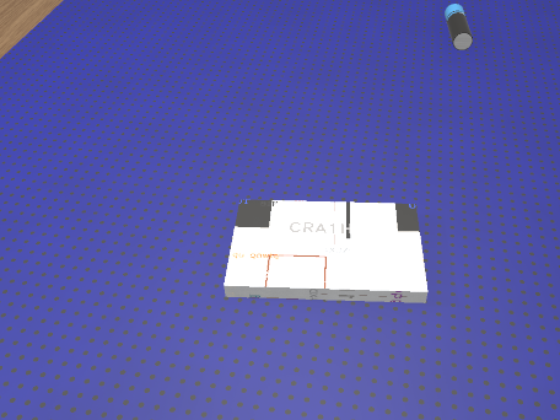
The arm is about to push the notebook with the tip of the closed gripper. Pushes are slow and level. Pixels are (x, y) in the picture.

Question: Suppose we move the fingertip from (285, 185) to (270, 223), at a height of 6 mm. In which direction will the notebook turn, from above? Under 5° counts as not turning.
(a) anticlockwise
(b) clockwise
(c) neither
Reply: a
